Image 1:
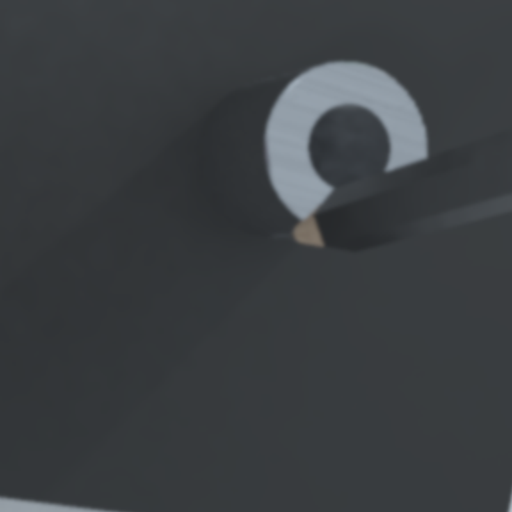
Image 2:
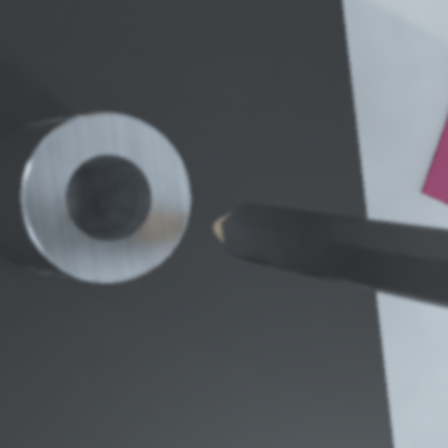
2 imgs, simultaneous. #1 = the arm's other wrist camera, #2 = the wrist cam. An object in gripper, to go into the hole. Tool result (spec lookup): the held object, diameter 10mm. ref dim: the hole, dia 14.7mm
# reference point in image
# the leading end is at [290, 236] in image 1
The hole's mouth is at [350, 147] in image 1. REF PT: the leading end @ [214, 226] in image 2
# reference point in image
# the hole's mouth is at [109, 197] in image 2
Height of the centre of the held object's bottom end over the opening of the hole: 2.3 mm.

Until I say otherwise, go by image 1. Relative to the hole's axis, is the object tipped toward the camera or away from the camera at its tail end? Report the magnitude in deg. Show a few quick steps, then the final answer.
Leading end at [290, 236]
50 mm back along its center line: [444, 190]
If it were straight, that would be at [443, 229]
The difference has a component of 4.9 px away from the camera
At about 6.7 px/mm, that's 4.9 / 6.7 = 0.7 mm
Its tail end leans asin(0.7 / 50) = 1° that way, so its leading end points toward the camera
Answer: 1 degree away
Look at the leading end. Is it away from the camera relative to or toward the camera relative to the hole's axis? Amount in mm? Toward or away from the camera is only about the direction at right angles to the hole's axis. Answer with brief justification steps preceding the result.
Image 1: leading end at [290, 236], hole at [350, 147]
Image 2: leading end at [214, 226], hole at [109, 197]
Let g be the gap along the axis, d the offset away from image 1's camera, and s the offset downward in image 1
s ≈ 13.4 mm
In image 1 it looks -10.9 mm out along the axis: 0.43 g + 0.9 d - 0.05 s = -10.9
In image 2 it looks 17.5 mm out along the axis: 0.31 g - 0.44 d + 0.84 s = 17.5
Solving: g = 2.4 mm, d = -12.5 mm
Answer: 12.5 mm toward
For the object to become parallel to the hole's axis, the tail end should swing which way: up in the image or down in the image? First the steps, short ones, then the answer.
Leading end at [290, 236]
50 mm back along its center line: [444, 190]
If it were straight, that would be at [443, 229]
The difference has a component of 38.8 px up in the image
At about 7.47 px/mm, that's 38.8 / 7.47 = 5.2 mm
Its tail end leans asin(5.2 / 50) = 6° that way, so its leading end points down in the image
Answer: Down
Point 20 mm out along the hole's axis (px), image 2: [150, 198]
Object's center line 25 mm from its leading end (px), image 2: [259, 234]
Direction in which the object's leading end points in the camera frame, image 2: [-0.49, -0.07, 0.87]
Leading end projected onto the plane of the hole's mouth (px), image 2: [209, 226]
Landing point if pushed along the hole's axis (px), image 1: [284, 237]
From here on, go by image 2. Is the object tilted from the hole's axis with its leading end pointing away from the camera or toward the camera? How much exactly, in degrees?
6 degrees away
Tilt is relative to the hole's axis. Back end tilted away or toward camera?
toward
